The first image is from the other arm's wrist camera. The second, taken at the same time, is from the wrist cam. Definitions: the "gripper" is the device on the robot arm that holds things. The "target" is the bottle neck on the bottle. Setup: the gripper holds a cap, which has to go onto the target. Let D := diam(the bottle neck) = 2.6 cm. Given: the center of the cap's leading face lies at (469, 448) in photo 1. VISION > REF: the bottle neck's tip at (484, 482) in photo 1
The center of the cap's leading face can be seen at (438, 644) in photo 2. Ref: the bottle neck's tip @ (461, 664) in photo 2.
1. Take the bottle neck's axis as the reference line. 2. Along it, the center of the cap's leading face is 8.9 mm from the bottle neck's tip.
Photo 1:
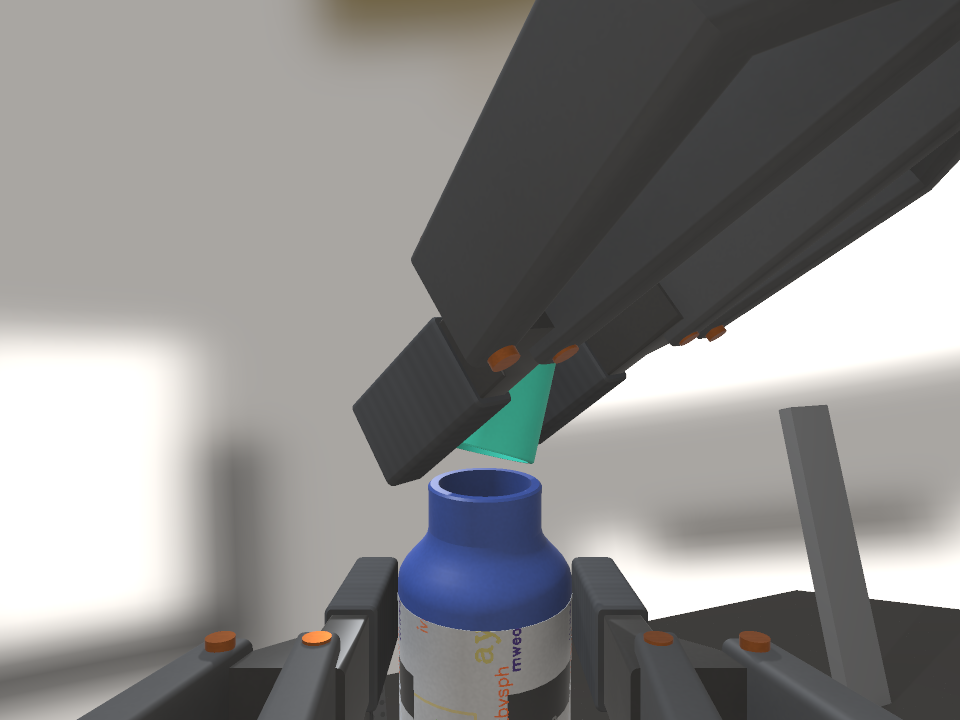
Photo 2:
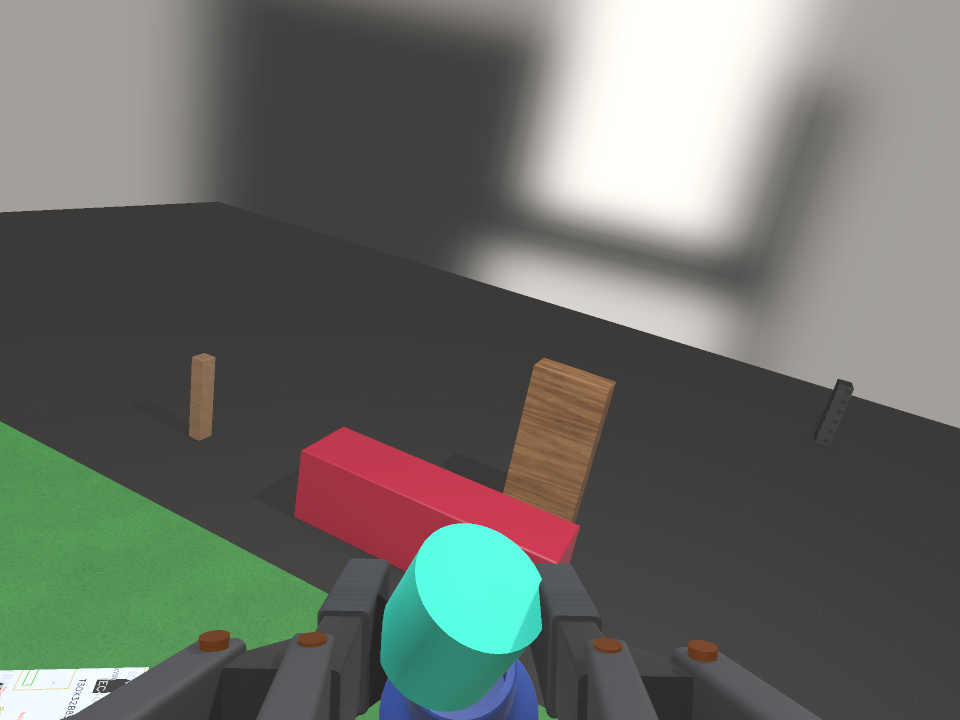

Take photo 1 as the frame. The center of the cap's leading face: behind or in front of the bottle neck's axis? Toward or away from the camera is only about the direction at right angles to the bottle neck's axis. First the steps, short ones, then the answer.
Photo 1: leading end at (469, 448), bottle neck at (484, 482)
Photo 2: leading end at (438, 644), bottle neck at (461, 664)
Let g be the gap along the axis, d the offset away from photo 1's camera, and s the offset to the right in photo 1
s ≈ -3.5 mm
In photo 1 it looks 7.3 mm out along the axis: 0.96 g + 0.28 d = 7.3
In photo 2 it looks -5.4 mm across the axis (right is positive): 0.73 d + 0.69 s = -5.4
Solving: g = 8.8 mm, d = -4.1 mm
Answer: In front

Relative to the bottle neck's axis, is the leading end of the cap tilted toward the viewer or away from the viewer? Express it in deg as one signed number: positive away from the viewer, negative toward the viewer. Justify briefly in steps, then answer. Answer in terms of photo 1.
If it were straight, the cap would be seen about 76° from end-on
It's seen about 92° from end-on
Its back end leans 92 - 76 = 16° away from the viewer, so its leading end points toward the viewer
Answer: -16

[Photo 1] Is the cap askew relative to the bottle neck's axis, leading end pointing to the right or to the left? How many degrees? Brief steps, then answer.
Leading end at (469, 448)
10 mm back along its center line: (480, 405)
If it were straight, that would be at (469, 404)
The difference has a component of 10.5 px to the right
At about 4.51 px/mm, that's 10.5 / 4.51 = 2.3 mm
Its back end leans asin(2.3 / 10) = 13° that way, so its leading end points to the left
Answer: 13 degrees left
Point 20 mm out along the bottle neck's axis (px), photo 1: (485, 396)
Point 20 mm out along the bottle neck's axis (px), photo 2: (463, 616)
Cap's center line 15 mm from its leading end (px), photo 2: (463, 609)
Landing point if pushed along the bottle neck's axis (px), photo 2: (438, 664)
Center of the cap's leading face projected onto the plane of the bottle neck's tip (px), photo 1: (469, 487)
